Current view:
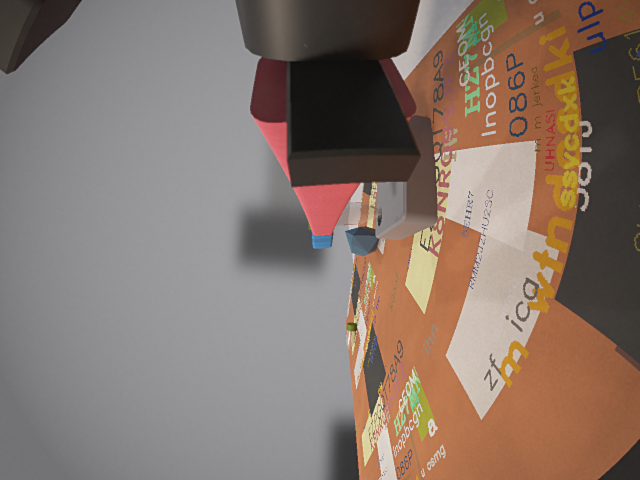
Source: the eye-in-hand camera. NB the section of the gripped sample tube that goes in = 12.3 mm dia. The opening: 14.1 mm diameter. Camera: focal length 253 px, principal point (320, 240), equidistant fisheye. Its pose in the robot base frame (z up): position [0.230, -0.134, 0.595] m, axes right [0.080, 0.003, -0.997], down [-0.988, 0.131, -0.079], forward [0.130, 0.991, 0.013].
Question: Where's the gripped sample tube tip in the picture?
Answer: (379, 211)
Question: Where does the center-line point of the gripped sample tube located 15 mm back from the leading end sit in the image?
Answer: (353, 213)
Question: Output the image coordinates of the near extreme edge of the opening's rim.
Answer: (381, 216)
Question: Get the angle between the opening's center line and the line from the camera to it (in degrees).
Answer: 78
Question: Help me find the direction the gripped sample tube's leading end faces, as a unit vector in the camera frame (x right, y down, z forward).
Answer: [1.00, -0.08, 0.03]
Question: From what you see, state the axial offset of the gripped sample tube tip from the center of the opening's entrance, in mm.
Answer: 8.9
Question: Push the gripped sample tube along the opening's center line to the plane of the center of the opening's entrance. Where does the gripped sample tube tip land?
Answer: (394, 213)
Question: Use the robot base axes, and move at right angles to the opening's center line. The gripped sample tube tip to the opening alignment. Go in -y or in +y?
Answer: +y
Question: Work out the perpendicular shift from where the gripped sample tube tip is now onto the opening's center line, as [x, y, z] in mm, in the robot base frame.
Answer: [6.9, 38.9, 0.0]
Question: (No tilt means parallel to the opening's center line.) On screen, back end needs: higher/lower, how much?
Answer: Higher, 9°
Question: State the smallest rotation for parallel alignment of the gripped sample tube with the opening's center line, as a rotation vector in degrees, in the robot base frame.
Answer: [-1, 9, 0]
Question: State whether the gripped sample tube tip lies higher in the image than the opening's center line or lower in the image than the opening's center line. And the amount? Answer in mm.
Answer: 3.0 mm higher
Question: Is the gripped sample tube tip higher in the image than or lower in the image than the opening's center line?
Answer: Higher
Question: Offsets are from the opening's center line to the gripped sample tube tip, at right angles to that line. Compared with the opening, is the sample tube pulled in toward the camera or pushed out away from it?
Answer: Pulled in
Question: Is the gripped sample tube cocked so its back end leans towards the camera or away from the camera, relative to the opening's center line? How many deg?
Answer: 3° towards
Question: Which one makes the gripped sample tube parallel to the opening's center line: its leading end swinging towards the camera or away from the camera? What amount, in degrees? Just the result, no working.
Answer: 3° towards
